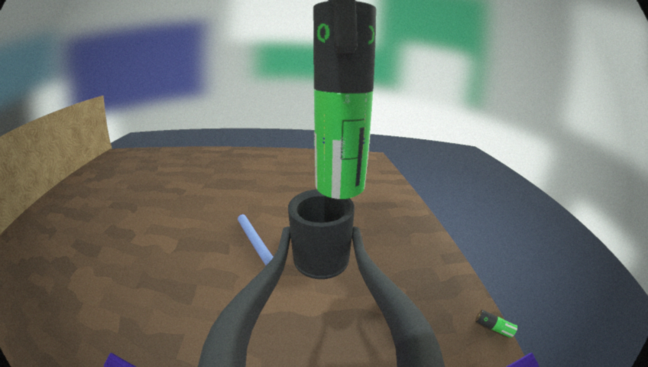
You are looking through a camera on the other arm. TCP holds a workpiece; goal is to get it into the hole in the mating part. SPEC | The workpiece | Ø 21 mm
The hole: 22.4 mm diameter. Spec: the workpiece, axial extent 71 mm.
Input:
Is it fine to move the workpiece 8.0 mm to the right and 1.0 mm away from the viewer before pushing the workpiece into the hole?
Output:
No. That move goes the wrong way. Swing the workpiece's back end 4 degrees away from the viewer, pivoting on its tip. Shift the workpiece 8.0 mm to the left and 1.0 mm away from the viewer. Then slide it straight in.

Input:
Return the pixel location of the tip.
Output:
(340, 185)

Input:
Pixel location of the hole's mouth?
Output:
(321, 204)

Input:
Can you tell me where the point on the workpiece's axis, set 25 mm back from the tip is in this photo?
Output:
(342, 128)

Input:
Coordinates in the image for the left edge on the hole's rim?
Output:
(296, 204)

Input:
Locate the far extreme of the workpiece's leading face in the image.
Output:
(339, 172)

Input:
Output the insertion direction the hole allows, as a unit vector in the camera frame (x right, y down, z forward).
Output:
[0.00, 0.89, 0.45]

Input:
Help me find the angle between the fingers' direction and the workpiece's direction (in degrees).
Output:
5

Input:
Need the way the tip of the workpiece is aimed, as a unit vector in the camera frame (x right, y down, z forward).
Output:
[0.00, 0.86, 0.52]

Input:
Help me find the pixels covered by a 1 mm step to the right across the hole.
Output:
2.2

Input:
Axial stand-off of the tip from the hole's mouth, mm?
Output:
11.0 mm

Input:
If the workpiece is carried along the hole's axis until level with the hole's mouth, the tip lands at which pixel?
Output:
(339, 206)

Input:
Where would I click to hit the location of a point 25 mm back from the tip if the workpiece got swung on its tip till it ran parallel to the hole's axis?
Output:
(342, 127)

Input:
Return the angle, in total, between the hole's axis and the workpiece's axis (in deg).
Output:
4
